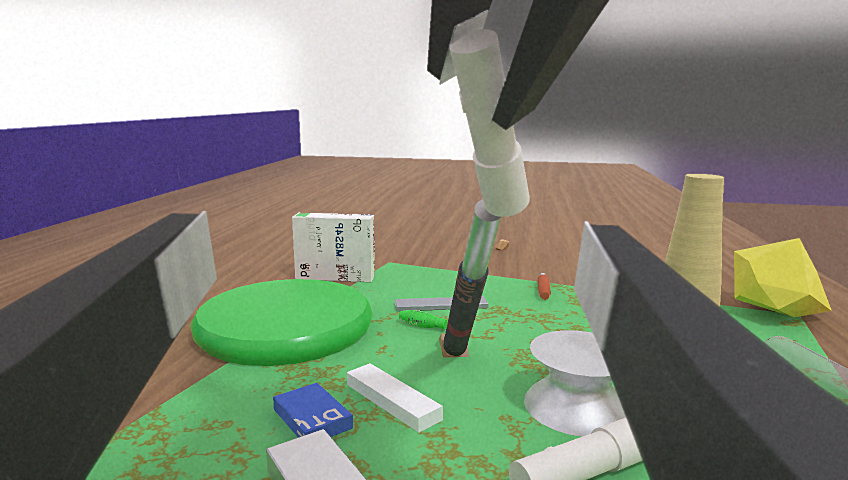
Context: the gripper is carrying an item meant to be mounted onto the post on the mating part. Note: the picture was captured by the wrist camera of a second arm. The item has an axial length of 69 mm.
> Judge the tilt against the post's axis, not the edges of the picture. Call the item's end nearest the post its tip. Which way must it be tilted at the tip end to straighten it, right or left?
left
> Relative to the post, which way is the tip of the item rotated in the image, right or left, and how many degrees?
Right, 20 degrees
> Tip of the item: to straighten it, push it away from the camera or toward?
Away
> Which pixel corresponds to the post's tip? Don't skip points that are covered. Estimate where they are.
x=488, y=210
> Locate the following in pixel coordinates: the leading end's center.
x=506, y=201
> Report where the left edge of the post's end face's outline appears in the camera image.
x=474, y=206
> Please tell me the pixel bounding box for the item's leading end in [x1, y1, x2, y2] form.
[484, 186, 529, 217]
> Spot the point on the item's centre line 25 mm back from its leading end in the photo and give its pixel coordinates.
x=496, y=151
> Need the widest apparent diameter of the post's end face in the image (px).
29
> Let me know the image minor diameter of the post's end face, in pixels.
22
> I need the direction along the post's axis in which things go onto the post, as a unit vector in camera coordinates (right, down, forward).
[-0.06, 0.57, 0.82]
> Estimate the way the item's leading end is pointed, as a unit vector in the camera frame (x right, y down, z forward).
[0.25, 0.70, 0.67]
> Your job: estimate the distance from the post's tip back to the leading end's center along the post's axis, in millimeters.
7.0
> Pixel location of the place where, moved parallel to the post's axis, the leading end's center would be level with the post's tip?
x=503, y=212
